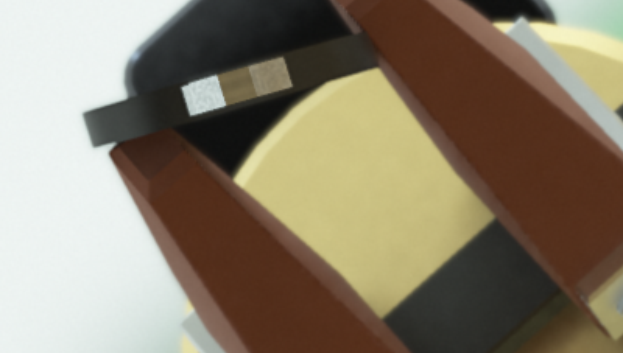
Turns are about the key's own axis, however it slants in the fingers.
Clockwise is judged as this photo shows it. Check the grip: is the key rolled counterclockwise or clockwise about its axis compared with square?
clockwise
